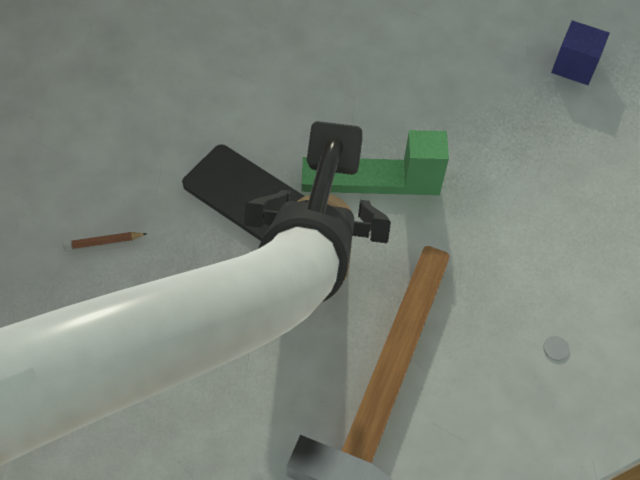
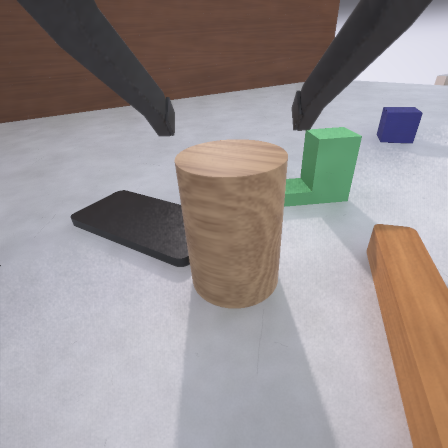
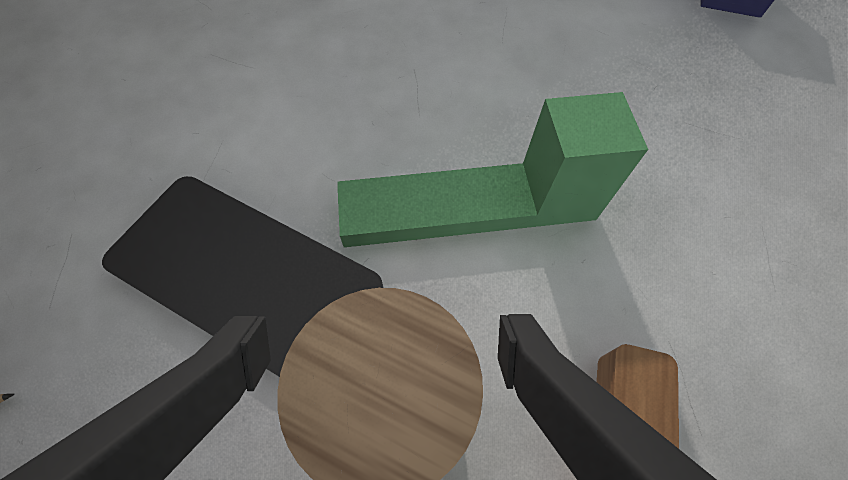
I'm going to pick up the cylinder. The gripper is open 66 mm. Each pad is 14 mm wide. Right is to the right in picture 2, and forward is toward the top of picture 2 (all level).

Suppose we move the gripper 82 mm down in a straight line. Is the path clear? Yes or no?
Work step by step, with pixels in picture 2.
Path of the gripper's tip: [233, 122] to [236, 239]
Height above the table: 106 mm to 25 mm
After 13 mm, a finger hits the cylinder at [176, 155].
Answer: No
